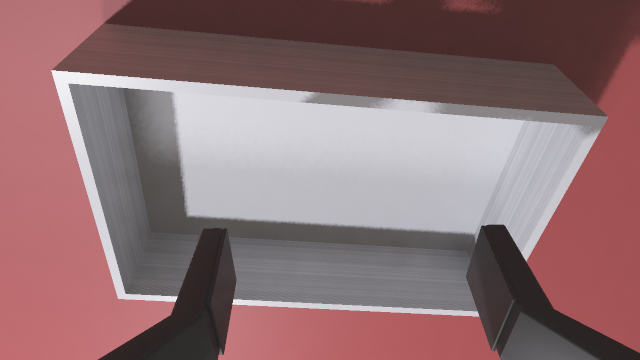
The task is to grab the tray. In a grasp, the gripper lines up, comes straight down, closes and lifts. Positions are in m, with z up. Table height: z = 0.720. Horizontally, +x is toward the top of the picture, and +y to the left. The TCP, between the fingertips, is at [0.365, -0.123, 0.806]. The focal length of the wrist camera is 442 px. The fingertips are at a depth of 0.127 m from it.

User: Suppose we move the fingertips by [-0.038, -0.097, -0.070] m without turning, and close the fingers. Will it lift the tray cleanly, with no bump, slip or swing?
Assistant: Yes
